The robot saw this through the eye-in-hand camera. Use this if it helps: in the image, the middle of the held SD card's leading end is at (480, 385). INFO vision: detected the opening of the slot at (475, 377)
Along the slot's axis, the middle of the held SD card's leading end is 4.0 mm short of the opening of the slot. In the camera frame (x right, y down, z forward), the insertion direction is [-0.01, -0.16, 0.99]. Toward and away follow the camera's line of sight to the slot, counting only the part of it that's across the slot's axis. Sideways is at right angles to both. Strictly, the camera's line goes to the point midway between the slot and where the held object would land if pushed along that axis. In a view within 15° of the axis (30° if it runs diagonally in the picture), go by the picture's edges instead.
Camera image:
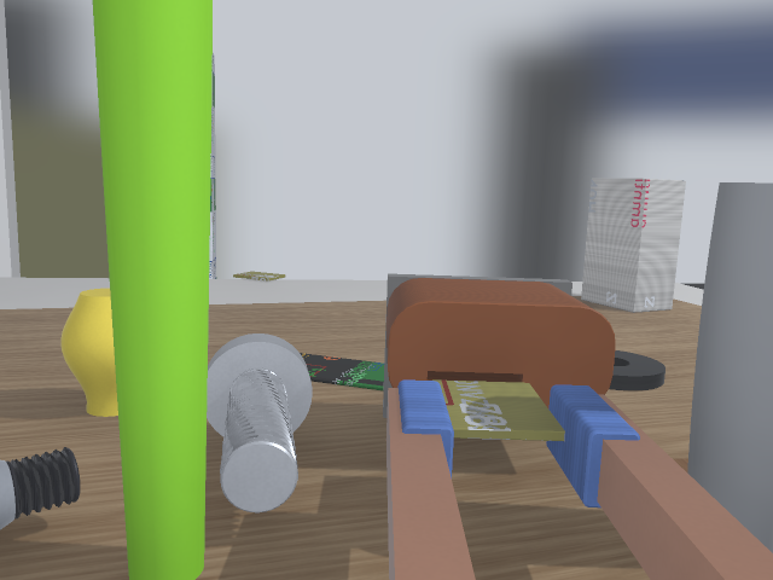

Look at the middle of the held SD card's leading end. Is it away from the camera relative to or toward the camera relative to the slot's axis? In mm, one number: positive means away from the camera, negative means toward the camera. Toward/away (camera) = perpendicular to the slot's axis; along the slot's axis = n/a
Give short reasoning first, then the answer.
Leading end at (480, 385), slot at (475, 377)
Gap along the axis ≈ 4.0 mm
Pushed straight in, it lands at (478, 380)
Its miss has a component of 4.2 px away from the camera
Scale that way ≈ 3.77 px/mm
Offset = 4.2 / 3.77 = 1.1 mm
So: +1.1
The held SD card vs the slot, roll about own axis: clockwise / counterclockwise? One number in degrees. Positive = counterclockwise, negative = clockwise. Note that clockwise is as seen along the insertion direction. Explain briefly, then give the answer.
Across its leading end, its midline runs from (432, 383) to (528, 386)
Matched to the slot, that would run from (432, 383) to (528, 386)
So it's rolled about 0°
So: 0
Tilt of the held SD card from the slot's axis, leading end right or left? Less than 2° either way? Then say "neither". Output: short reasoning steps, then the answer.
Leading end at (480, 385)
30 mm back along its center line: (503, 431)
If it were straight, that would be at (503, 431)
The difference has a component of 0.0 px left
At about 4.95 px/mm, that's 0.0 / 4.95 = 0.0 mm
Its back end leans asin(0.0 / 30) = 0° that way
So: neither
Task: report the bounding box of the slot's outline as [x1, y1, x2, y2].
[427, 371, 523, 383]
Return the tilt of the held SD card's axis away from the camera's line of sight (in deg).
20
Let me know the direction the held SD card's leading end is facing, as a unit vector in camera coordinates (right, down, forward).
[-0.01, -0.16, 0.99]
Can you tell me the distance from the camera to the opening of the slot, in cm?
16.6 cm
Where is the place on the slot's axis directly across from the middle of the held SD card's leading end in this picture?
(477, 381)
